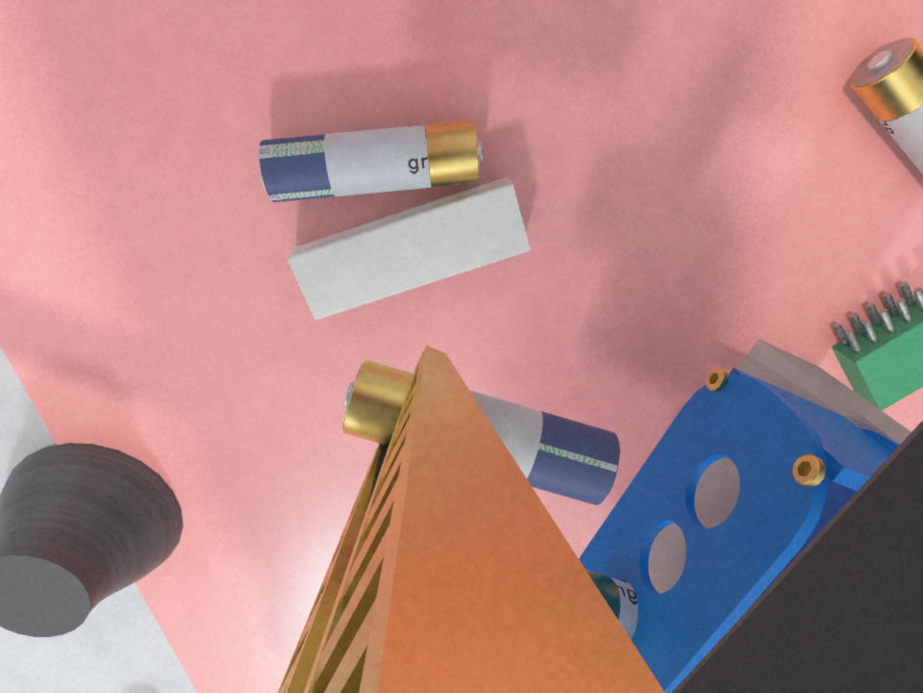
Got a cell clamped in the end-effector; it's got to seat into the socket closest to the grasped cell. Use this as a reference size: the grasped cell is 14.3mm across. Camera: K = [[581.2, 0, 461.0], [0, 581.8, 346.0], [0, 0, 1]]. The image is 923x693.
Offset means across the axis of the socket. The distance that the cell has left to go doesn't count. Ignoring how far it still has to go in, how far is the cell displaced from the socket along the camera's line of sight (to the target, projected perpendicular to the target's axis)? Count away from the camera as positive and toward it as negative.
+1.3 mm
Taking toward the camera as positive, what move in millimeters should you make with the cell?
1.3 mm
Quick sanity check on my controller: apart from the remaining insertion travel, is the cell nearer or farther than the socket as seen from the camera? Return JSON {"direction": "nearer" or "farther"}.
{"direction": "farther"}
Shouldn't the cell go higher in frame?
Yes
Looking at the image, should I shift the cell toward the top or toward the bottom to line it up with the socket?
Shift it toward the top of the image.
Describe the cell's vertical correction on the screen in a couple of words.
Move it up
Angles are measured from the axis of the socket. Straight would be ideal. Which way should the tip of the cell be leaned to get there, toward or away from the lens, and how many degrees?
Away from the lens, 10.6°
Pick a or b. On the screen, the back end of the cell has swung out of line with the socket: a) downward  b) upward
a
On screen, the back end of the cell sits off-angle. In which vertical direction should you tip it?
Up
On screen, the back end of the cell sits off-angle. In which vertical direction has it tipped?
Down
